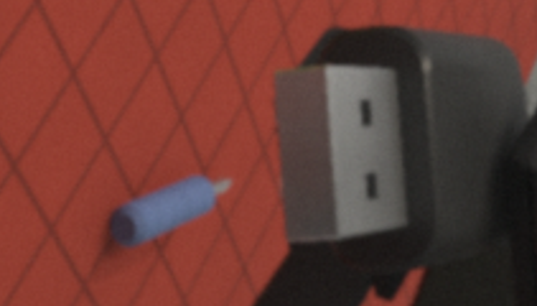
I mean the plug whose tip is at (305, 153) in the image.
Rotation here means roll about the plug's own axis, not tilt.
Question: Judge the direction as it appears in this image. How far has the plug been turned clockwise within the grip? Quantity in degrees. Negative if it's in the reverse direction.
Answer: -16.9
